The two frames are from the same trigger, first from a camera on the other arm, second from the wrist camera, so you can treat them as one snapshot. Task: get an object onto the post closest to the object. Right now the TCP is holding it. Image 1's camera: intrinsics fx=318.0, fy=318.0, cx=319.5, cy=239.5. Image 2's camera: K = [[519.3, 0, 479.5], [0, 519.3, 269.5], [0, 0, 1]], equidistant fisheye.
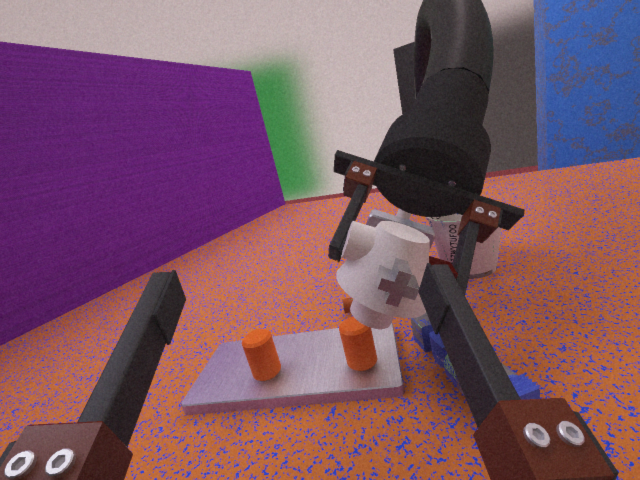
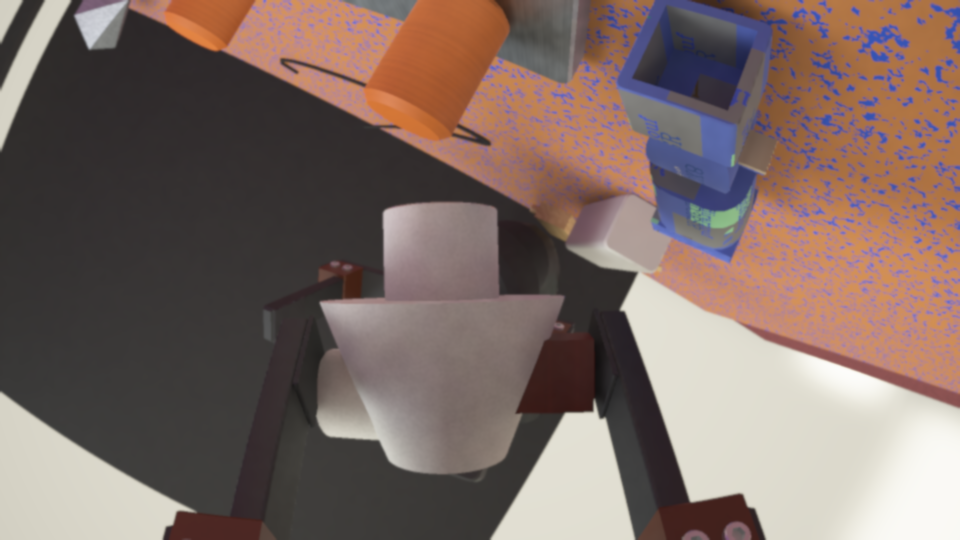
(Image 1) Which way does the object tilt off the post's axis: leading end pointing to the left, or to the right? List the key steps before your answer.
Leading end at (370, 315)
50 mm back along its center line: (398, 245)
If it were straight, that would be at (355, 242)
The difference has a component of 40.8 px to the right
At about 1.73 px/mm, that's 40.8 / 1.73 = 23.6 mm
Its back end leans asin(23.6 / 50) = 28° that way, so its leading end points to the left
Final answer: Left
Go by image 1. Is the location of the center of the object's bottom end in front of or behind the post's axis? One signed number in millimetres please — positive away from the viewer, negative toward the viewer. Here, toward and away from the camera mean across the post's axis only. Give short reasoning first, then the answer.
Image 1: leading end at (370, 315), post at (353, 323)
Image 2: leading end at (440, 211), post at (402, 121)
Let g be the gap along the axis, d the offset away from image 1's camera, and s the offset to the right in image 1
s ≈ 12.0 mm
In image 1 it looks 2.8 mm out along the axis: 0.84 g + 0.53 d - 0.02 s = 2.8
In image 2 it looks 14.6 mm out along the axis: 0.98 g - 0.15 d - 0.09 s = 14.6
Solving: g = 13.6 mm, d = -15.8 mm
Final answer: -15.8
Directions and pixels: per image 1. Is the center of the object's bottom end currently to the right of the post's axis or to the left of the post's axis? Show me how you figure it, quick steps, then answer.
Leading end at (370, 315), post at (353, 323)
Gap along the axis ≈ 13.5 mm
Pushed straight on, it lands at (374, 333)
Its miss has a component of 17.8 px to the right
Scale that way ≈ 1.49 px/mm
Offset = 17.8 / 1.49 = 11.9 mm
Final answer: Right
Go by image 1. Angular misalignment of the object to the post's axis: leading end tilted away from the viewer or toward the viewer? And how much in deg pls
Away, 5°
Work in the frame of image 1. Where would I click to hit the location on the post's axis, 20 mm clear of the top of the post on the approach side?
(348, 298)
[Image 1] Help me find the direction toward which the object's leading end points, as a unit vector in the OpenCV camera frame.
[-0.26, 0.89, 0.37]
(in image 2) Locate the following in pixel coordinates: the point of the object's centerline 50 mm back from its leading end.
(445, 417)
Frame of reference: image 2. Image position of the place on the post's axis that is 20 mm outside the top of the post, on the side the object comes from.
(360, 200)
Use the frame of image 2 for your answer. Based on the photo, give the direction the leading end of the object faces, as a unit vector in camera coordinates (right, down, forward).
[-0.02, -1.00, 0.03]
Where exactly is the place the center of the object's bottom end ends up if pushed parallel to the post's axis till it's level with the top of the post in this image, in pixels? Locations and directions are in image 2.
(466, 162)
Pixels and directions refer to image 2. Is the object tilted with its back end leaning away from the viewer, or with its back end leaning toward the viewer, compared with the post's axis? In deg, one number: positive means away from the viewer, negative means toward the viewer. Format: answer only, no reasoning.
-8
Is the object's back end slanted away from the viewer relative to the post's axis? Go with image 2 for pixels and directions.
No
